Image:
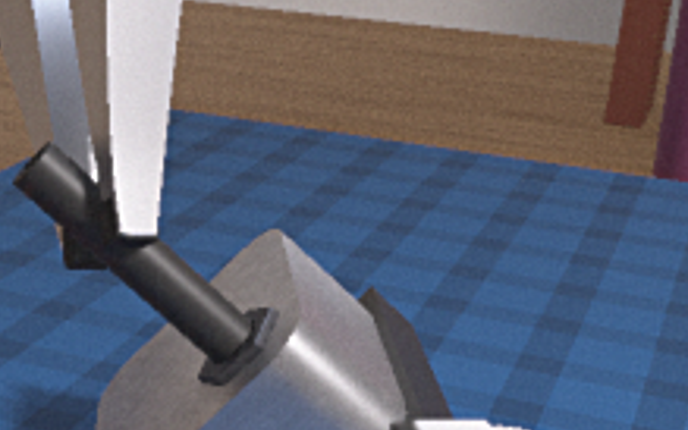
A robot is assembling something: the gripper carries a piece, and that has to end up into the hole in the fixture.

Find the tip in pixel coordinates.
(232, 341)
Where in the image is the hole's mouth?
(233, 342)
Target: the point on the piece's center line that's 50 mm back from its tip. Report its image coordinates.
(61, 188)
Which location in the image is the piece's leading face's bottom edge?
(213, 362)
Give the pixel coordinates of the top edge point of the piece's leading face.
(251, 321)
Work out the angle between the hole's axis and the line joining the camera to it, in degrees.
72 degrees
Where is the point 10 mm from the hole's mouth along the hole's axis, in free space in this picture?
(200, 312)
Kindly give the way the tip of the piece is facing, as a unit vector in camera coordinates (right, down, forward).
[0.74, 0.65, 0.19]
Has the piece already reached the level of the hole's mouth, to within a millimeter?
yes
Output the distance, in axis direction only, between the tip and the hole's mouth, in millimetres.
0.2 mm
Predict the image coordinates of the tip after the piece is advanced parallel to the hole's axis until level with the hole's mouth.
(232, 342)
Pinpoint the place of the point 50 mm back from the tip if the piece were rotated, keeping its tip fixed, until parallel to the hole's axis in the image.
(60, 189)
